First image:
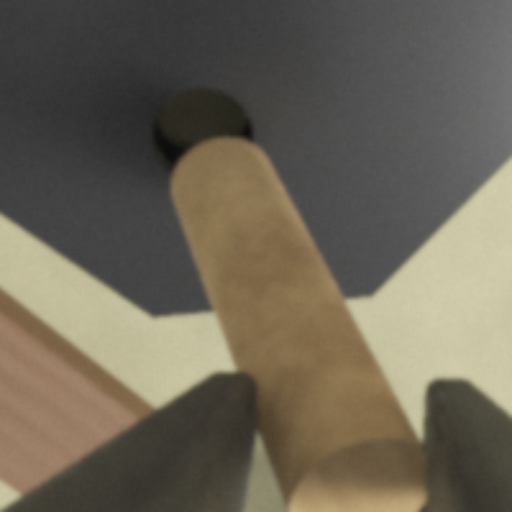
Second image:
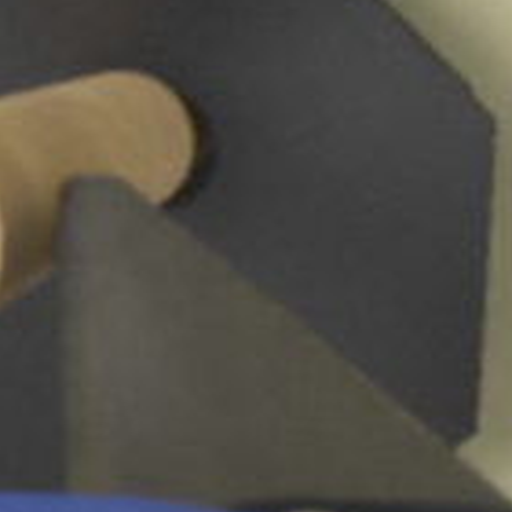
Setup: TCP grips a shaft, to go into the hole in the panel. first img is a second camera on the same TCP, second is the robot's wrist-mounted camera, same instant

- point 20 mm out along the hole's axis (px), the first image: (204, 174)
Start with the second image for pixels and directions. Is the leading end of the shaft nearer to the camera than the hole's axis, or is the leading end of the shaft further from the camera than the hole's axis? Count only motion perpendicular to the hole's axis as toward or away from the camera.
nearer
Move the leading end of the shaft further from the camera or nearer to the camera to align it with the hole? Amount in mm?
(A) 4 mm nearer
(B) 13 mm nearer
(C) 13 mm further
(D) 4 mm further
D
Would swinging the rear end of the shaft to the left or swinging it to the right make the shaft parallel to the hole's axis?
right
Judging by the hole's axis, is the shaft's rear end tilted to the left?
yes
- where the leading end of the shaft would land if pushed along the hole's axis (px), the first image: (220, 159)
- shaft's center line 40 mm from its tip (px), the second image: (34, 179)
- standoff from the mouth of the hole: 13 mm
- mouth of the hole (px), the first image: (203, 137)
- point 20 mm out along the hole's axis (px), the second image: (141, 191)
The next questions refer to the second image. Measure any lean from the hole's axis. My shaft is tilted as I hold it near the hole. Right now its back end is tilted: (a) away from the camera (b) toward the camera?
b
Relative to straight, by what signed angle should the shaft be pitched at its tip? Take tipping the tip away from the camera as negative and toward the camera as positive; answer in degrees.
+7°
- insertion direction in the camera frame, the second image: [0.19, -0.21, 0.96]
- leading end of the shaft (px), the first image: (222, 184)
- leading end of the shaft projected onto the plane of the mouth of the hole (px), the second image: (129, 117)
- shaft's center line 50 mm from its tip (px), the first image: (297, 350)
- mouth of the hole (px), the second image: (149, 150)
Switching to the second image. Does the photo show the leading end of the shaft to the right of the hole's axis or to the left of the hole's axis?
left
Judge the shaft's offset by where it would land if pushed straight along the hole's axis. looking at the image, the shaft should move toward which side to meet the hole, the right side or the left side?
the right side
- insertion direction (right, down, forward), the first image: [-0.14, -0.47, 0.87]
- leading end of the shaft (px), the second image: (122, 141)
